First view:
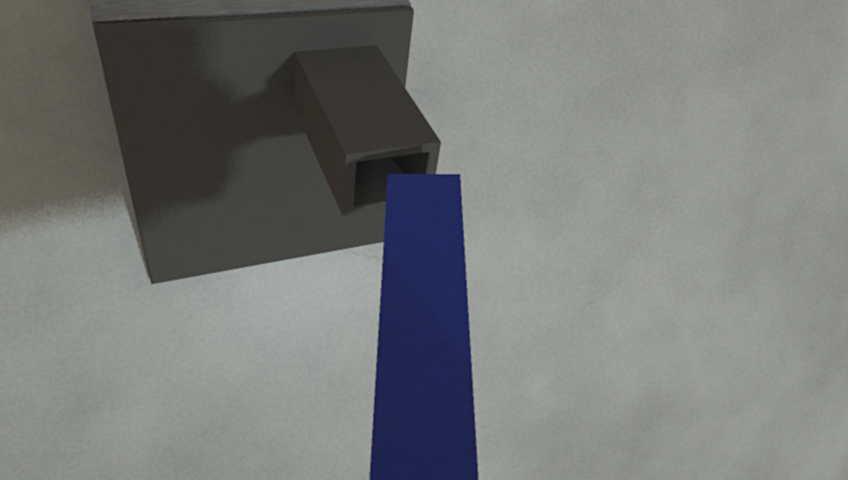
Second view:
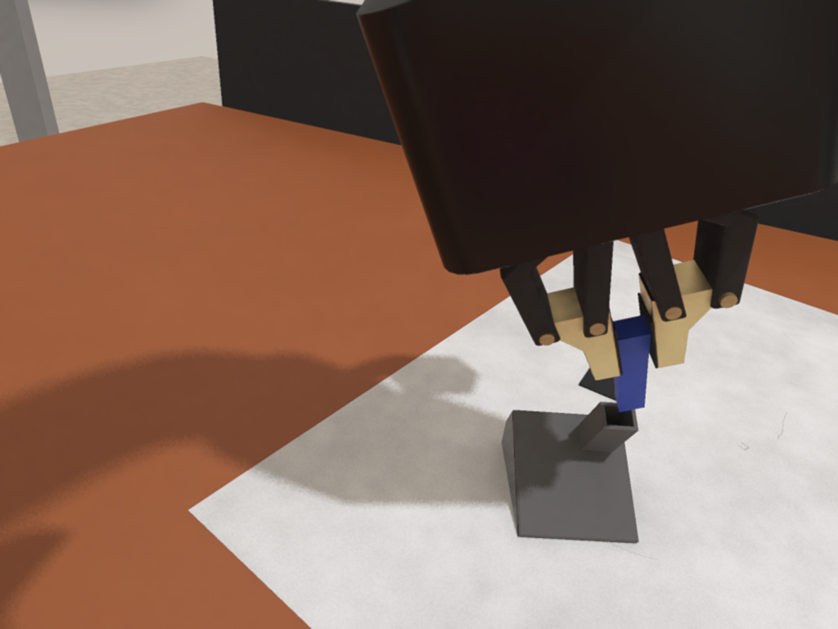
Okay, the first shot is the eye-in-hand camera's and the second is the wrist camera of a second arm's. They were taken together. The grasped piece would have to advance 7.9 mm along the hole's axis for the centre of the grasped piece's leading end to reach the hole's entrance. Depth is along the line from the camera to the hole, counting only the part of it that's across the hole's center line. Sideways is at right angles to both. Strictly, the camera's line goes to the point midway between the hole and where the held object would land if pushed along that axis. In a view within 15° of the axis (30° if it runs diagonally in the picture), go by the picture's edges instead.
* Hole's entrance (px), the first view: (391, 180)
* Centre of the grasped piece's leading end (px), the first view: (423, 193)
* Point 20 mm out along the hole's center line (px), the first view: (441, 271)
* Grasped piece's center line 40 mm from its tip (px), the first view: (423, 454)
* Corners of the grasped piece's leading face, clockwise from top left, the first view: (387, 174), (460, 174), (458, 212), (389, 212)
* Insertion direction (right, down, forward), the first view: [-0.37, -0.67, 0.65]
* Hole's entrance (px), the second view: (619, 415)
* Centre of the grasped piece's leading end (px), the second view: (629, 401)
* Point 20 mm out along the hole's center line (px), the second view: (638, 398)
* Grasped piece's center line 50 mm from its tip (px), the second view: (630, 350)
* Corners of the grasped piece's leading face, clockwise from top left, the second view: (614, 395), (639, 391), (644, 407), (619, 412)
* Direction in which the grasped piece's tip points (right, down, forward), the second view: [0.30, 0.47, 0.83]
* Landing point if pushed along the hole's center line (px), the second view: (622, 408)
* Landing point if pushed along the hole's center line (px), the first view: (404, 160)
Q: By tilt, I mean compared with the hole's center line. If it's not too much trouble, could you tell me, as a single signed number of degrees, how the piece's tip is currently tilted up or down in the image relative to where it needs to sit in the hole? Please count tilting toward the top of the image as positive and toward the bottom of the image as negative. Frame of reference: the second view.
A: -13°
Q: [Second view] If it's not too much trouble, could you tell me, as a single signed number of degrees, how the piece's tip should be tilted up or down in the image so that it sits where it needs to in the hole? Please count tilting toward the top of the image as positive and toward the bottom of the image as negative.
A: +13°
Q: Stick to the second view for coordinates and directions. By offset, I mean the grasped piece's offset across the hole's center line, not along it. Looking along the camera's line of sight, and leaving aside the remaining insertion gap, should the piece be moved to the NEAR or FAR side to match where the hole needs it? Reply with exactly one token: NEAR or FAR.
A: NEAR
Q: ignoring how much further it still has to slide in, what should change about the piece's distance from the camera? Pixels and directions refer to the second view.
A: make it closer
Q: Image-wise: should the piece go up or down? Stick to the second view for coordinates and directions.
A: Down
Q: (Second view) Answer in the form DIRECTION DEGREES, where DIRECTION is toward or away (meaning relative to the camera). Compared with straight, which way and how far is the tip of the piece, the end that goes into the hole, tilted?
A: away 17
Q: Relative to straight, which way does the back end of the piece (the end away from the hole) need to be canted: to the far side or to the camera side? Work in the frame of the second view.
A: Far side
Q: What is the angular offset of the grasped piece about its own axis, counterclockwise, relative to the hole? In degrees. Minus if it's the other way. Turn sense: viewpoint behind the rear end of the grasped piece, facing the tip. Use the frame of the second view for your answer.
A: +7
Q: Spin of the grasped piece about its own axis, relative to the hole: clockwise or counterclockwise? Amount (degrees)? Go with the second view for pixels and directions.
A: Counterclockwise, 7°
